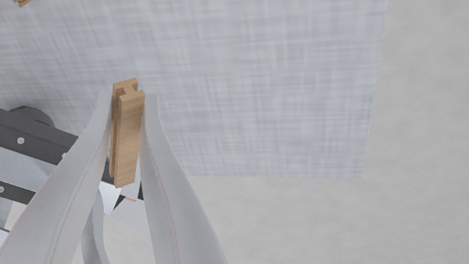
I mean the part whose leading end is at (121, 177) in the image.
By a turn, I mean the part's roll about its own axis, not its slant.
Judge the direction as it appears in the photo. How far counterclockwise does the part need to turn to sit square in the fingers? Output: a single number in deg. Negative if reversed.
-27
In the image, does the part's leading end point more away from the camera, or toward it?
away
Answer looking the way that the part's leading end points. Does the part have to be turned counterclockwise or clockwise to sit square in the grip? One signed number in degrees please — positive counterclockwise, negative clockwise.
-27
